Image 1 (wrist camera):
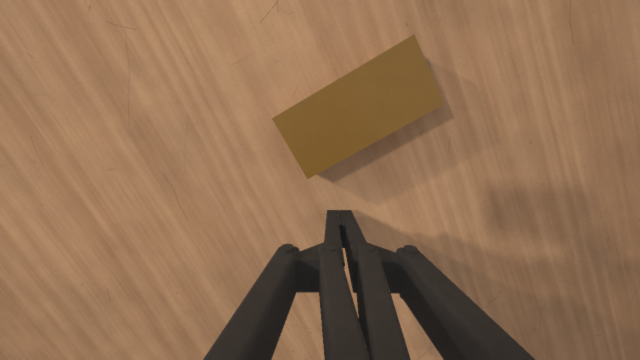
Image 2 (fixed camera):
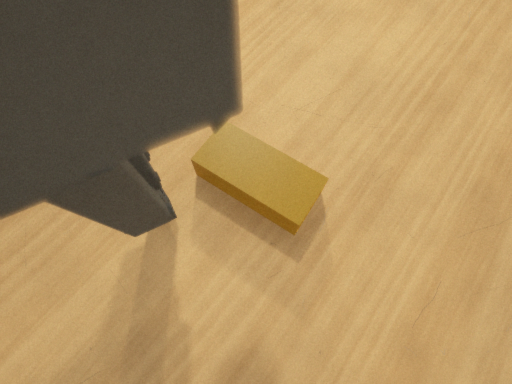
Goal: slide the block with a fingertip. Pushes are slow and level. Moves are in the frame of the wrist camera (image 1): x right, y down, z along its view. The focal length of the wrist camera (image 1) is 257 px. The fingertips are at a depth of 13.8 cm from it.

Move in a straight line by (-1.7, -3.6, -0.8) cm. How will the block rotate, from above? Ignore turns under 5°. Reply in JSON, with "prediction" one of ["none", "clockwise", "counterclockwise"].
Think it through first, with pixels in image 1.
The push goes from (338, 220) to (305, 152).
In image 1, it goes mostly up.
The center of mass is at (354, 111).
The push's line passes left of the center of mass.
Pushing up, left of the center of mass, turns it clockwise.
Answer: {"prediction": "clockwise"}

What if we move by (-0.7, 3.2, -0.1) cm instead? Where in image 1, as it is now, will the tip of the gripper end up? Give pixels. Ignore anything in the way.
(326, 281)

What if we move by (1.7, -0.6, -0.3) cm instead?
(372, 210)
